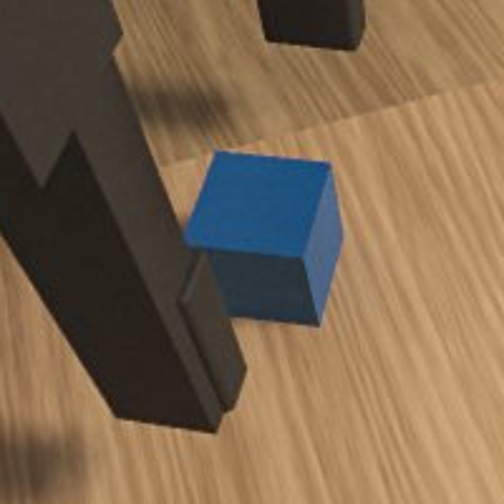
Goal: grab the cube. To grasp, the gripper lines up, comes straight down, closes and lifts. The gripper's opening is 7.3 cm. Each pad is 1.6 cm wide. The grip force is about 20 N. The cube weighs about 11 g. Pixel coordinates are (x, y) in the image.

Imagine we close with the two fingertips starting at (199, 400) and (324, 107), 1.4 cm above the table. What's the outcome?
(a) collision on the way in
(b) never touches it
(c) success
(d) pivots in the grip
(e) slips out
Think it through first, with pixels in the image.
Way in: clear.
The fingers overlap it by 0.9 cm from their tips.
Width at the pads: 2.3 cm
Once gripped, the pads press on it head-on.
Weight: about 11 g
Center of mass: (268, 239), 0.1 cm horizontally from the middle of where it's gripped
The pads can hold that.
Answer: c
